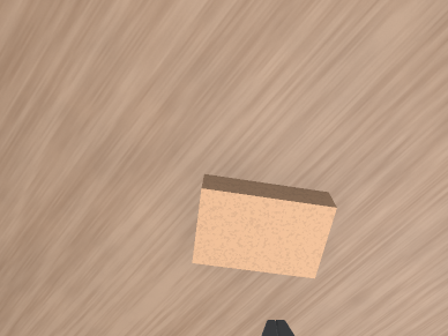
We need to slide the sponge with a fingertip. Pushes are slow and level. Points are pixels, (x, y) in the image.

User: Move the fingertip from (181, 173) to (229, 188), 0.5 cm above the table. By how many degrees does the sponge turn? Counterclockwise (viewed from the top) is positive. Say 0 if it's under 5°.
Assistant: -11
